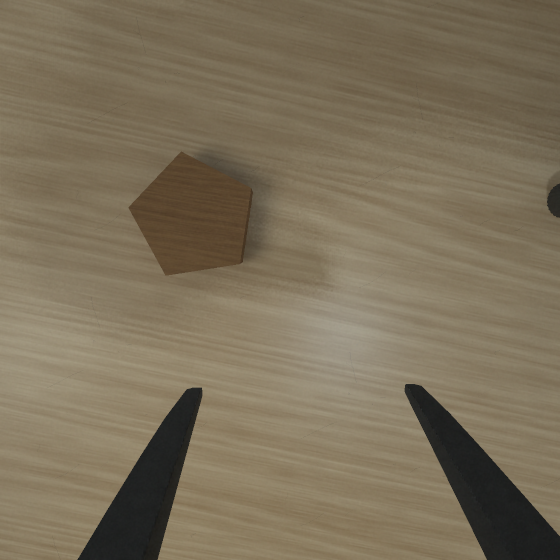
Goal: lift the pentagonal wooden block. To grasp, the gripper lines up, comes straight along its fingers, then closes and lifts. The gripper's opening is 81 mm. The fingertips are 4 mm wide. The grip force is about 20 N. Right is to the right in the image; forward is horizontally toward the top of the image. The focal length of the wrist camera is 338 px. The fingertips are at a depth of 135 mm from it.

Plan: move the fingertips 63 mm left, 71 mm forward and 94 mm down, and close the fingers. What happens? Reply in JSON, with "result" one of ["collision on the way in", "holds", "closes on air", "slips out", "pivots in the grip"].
{"result": "holds"}
